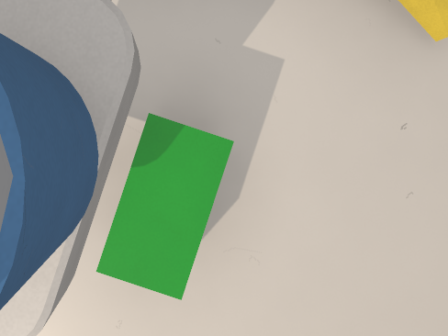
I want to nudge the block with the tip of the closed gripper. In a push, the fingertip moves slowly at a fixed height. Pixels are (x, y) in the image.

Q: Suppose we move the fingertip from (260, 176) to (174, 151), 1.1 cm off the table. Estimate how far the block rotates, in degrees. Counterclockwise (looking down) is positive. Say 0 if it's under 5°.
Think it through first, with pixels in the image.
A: In the image, it goes mostly left.
The center of mass is at (165, 198).
The push's line passes above the center of mass.
Pushing left, above the center of mass, turns it counterclockwise.
Answer: 31
